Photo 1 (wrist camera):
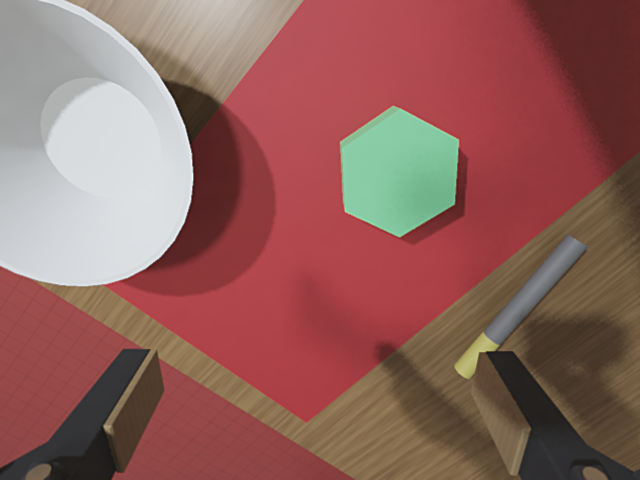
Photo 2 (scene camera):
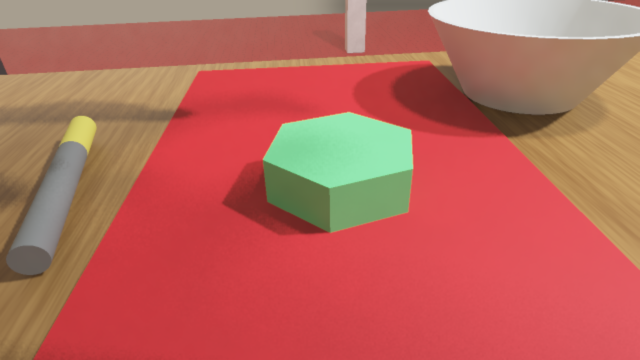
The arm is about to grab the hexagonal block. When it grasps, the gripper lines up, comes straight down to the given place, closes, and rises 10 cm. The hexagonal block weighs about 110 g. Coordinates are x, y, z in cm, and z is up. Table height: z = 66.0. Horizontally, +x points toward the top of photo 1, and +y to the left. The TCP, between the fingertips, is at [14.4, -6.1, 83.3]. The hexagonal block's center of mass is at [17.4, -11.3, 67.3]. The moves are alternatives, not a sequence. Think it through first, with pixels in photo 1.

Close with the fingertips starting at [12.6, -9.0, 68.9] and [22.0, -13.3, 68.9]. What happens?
Open fingertips: [362, 246] and [440, 101]
Their height above the table: 2.9 cm
Way in: clear.
Between the pads: nothing. They close 0.3 cm short of it.
Answer: The fingers miss it, and close on air.

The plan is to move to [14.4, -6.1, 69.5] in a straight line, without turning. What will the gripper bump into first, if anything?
Path of the gripper's tip: [318, 371] to [319, 224]
Height above the table: 17.3 cm to 3.5 cm
Nothing is in the way.
Answer: Nothing
